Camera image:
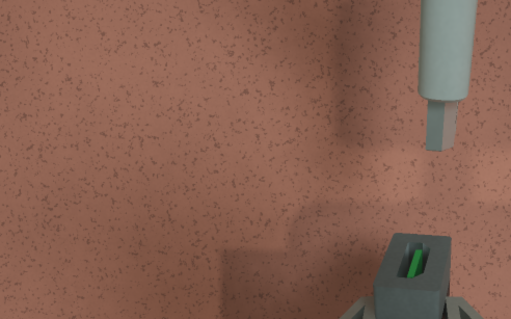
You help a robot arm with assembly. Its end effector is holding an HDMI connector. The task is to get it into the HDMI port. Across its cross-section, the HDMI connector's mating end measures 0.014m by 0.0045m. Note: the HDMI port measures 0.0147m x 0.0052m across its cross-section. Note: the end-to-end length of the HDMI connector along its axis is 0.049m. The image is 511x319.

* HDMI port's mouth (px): (414, 259)
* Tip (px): (442, 135)
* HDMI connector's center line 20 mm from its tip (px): (450, 7)
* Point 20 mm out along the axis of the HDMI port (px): (414, 166)
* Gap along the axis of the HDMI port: 27.2 mm
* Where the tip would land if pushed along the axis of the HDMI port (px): (438, 269)
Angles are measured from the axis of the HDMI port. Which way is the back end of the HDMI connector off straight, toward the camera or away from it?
Toward the camera, by 4.5°.
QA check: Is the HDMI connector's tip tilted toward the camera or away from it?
The tip is tilted 4.5° away from the camera.
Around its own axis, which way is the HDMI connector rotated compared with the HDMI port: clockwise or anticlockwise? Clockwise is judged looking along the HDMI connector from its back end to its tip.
Anticlockwise
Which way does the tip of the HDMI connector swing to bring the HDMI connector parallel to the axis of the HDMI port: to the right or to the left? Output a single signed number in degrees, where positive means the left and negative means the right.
-2.3
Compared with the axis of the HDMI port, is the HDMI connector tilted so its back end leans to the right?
Yes
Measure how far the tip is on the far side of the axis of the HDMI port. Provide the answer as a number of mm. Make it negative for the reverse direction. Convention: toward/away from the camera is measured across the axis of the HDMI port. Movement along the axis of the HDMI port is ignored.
-4.0
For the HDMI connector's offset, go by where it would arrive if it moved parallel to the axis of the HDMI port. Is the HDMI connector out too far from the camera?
No
